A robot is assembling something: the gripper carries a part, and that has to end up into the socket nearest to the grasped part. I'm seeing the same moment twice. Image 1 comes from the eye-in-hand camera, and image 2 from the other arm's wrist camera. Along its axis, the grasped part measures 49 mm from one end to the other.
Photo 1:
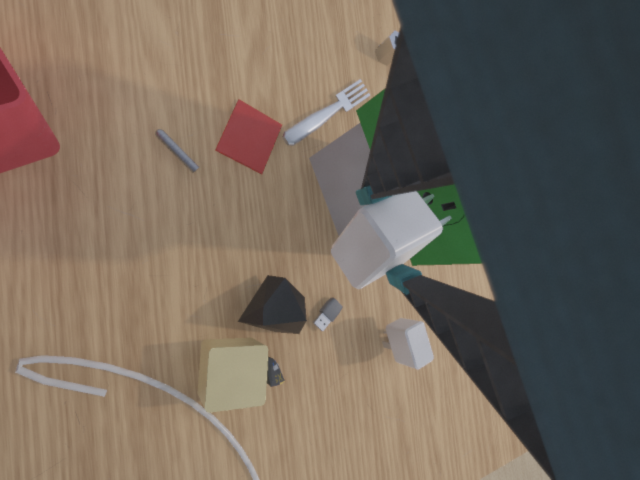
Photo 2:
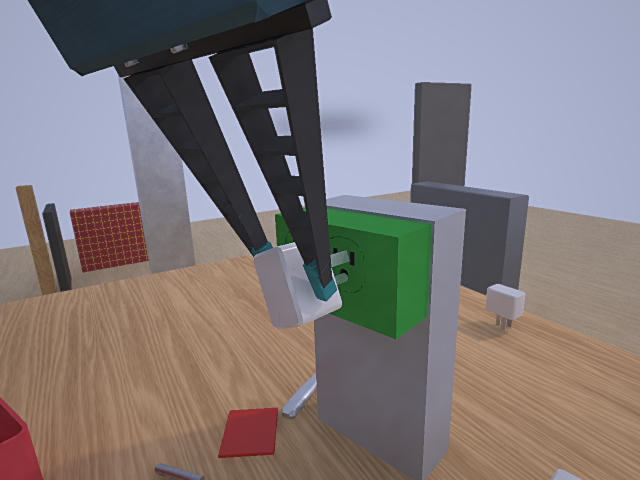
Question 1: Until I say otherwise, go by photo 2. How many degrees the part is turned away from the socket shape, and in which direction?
24° counterclockwise
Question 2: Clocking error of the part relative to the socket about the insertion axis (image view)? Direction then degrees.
CCW 24 deg
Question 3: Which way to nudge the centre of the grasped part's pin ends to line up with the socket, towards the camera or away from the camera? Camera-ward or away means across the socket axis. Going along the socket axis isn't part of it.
Away
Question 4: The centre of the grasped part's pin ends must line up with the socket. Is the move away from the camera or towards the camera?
Away
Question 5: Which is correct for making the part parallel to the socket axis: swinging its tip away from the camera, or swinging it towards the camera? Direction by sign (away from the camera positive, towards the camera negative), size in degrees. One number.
-1
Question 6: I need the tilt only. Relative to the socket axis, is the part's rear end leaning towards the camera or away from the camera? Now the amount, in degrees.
Towards, 1 deg
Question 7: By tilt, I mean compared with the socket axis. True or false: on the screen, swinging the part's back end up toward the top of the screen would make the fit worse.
True
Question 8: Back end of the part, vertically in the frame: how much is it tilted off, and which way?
3°, up
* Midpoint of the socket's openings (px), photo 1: (436, 196)
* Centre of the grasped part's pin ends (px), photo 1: (432, 215)
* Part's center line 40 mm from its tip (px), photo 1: (372, 245)
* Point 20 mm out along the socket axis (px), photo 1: (408, 209)
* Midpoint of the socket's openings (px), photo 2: (343, 264)
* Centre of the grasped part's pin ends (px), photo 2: (342, 267)
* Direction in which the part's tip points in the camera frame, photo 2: [0.68, -0.18, 0.71]
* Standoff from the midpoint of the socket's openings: 9.8 mm
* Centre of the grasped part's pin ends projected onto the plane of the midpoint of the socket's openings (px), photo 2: (353, 262)
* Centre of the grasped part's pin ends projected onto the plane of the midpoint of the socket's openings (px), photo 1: (445, 208)
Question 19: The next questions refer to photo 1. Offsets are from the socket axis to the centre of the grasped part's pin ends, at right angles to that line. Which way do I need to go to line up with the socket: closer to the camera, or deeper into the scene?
Deeper into the scene.
